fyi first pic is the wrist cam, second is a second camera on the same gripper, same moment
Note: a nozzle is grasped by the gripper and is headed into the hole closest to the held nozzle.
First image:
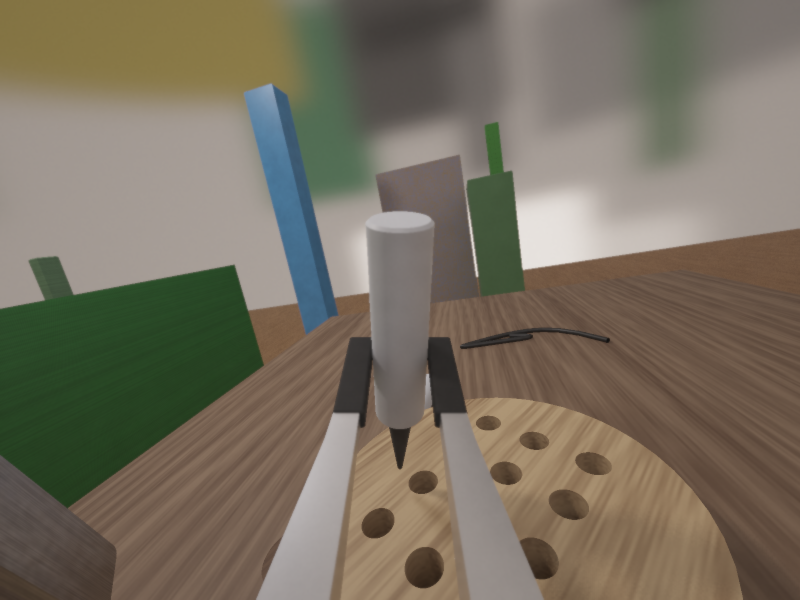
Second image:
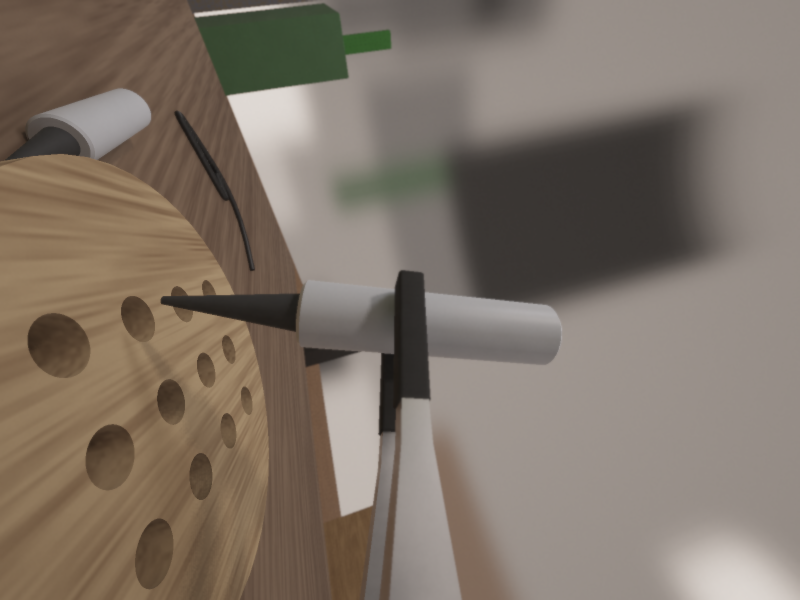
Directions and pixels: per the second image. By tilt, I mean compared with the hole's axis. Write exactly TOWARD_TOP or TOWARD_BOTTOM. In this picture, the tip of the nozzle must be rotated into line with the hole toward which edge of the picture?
TOWARD_BOTTOM

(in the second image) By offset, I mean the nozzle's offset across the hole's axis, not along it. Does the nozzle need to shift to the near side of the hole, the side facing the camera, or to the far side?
far

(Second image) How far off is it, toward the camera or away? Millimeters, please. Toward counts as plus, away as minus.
+9 mm

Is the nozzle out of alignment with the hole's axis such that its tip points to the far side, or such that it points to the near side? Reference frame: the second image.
far side

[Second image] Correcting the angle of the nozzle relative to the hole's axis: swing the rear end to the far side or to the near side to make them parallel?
far side

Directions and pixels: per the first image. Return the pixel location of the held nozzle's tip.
(399, 466)

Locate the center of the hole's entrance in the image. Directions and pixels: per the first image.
(423, 481)

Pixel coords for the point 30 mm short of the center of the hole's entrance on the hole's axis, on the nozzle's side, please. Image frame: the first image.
(412, 427)

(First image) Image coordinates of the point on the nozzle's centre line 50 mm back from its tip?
(399, 388)

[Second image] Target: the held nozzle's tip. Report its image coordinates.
(162, 300)

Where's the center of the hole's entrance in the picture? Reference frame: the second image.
(139, 318)

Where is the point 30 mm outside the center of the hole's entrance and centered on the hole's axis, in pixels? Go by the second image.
(241, 294)

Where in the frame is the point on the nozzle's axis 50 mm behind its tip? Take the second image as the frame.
(342, 316)

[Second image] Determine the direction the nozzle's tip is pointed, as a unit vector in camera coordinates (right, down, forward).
[-0.98, -0.10, -0.14]

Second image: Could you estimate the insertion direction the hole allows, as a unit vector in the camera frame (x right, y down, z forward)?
[-0.96, 0.25, -0.16]

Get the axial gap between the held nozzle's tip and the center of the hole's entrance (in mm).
12 mm

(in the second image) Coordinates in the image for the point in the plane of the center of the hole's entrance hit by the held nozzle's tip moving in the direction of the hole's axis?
(114, 311)

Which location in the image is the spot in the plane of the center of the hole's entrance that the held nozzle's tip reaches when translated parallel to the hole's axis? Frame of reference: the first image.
(404, 489)

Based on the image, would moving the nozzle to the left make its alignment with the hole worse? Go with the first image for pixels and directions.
Yes

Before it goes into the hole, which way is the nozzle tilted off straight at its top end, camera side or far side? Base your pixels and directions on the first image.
Camera side
